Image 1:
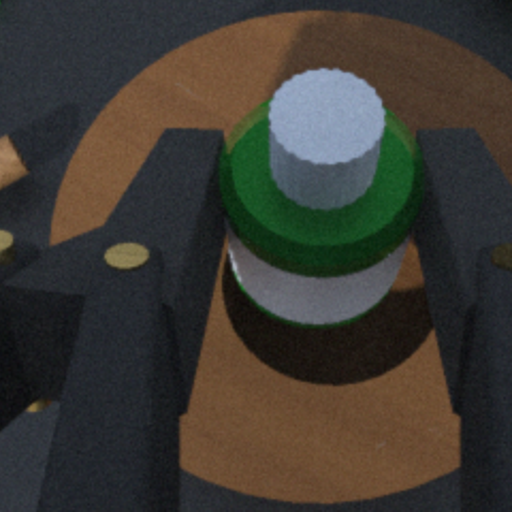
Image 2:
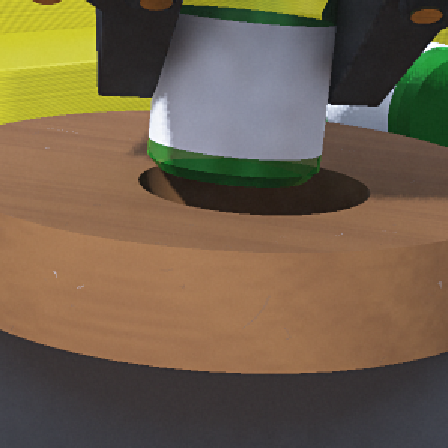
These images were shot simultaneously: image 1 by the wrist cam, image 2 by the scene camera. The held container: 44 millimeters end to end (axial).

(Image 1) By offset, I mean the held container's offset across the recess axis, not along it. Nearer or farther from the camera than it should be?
farther

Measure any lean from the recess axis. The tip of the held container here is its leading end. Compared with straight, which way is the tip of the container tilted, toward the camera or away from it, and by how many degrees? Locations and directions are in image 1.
Toward the camera, 3.1°

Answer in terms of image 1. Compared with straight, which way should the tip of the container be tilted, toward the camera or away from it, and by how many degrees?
Away from the camera, 3.1°

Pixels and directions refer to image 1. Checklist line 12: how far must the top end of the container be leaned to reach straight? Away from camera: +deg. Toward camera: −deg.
-3.1°

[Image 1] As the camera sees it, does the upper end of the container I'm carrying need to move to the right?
No

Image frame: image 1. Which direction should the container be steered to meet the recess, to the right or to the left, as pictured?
It should be steered to the right.

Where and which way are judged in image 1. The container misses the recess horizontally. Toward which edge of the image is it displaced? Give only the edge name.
left

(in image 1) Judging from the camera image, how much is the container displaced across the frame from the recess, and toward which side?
2.9 mm toward the left
